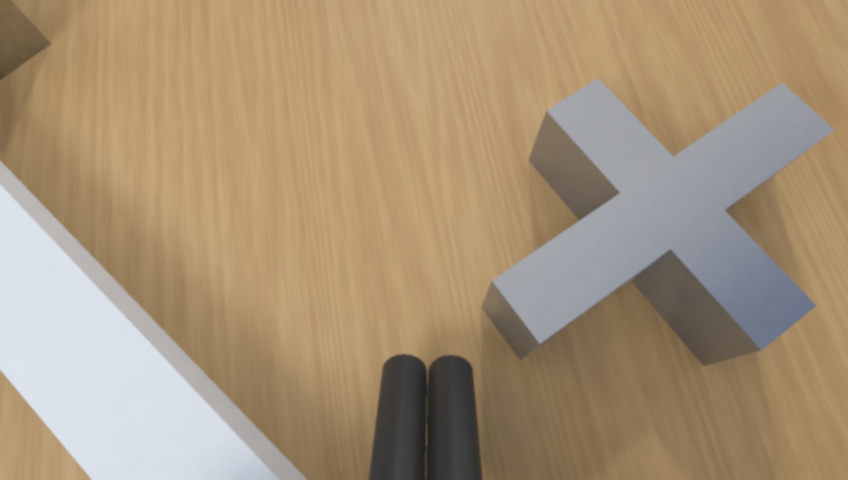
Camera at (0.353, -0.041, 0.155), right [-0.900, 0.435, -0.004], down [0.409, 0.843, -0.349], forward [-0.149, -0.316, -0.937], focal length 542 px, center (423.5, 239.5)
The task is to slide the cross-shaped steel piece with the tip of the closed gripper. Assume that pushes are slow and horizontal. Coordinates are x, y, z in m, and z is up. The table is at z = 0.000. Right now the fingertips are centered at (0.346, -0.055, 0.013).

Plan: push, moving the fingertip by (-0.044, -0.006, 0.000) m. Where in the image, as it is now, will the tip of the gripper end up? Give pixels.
(562, 284)

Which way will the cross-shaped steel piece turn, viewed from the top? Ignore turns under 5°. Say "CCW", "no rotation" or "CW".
no rotation
